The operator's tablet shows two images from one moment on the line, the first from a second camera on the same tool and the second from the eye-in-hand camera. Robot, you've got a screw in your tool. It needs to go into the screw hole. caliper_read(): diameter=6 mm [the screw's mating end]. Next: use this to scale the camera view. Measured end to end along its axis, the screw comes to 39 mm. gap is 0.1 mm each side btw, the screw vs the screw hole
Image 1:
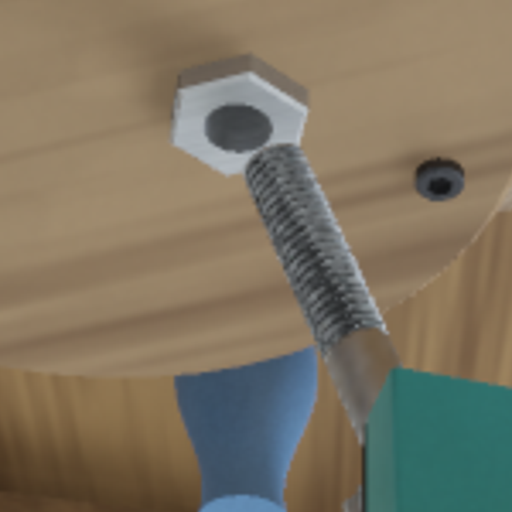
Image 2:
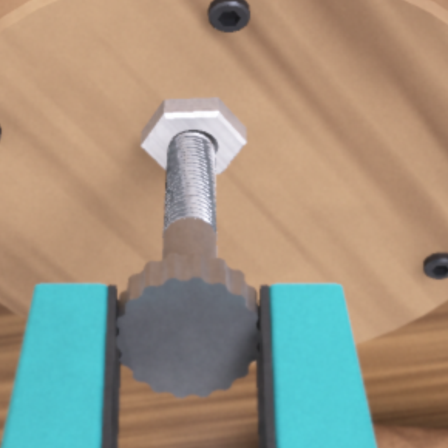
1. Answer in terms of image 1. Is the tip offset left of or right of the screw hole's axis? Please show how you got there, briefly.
Tip at (273,164), screw hole at (237,128)
Gap along the axis ≈ 3.9 mm
Pushed straight in, it lands at (273,132)
Its miss has a component of 36.0 px right
Scale that way ≈ 11.23 px/mm
Offset = 36.0 / 11.23 = 3.2 mm
Final answer: right

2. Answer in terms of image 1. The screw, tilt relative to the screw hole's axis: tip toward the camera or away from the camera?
toward

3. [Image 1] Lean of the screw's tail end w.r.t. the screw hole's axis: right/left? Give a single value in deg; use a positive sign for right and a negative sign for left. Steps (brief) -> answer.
Tip at (273,164)
20 mm back along its center line: (354,343)
If it were straight, that would be at (270,344)
The difference has a component of 85.0 px right
At about 12.15 px/mm, that's 85.0 / 12.15 = 7.0 mm
Its tail end leans asin(7.0 / 20) = 20° that way, so its tip points left
Final answer: +20

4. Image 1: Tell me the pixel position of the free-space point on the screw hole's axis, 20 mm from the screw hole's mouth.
(232,303)

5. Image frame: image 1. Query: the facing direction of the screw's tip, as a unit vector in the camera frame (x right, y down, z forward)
[-0.37, -0.81, 0.45]

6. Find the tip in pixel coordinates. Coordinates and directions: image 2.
(191,152)

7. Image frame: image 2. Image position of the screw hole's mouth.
(193,146)

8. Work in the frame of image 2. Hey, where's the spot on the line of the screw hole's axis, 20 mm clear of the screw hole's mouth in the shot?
(193,274)

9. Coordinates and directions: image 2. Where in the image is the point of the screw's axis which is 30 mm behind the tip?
(189,286)

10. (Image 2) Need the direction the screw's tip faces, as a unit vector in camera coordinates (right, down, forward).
[0.01, -0.52, 0.85]

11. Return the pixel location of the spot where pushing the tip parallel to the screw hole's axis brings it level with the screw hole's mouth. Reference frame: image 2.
(191,129)

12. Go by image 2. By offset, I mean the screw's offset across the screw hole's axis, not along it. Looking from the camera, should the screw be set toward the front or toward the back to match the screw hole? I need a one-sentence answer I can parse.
It should be set toward the back.
